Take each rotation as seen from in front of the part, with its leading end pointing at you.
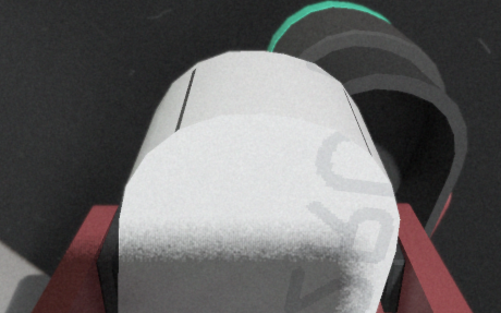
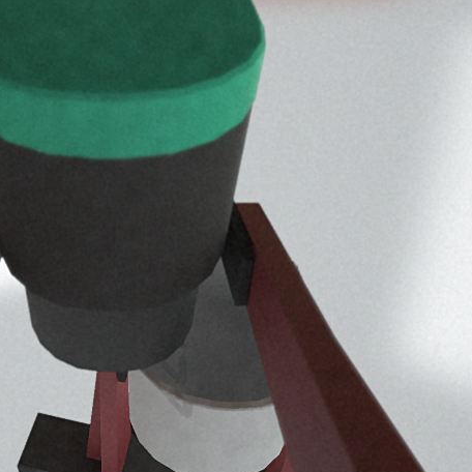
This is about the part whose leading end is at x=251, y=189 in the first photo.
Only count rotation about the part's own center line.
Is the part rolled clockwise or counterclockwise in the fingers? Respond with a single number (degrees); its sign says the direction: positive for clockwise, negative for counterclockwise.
-8.2
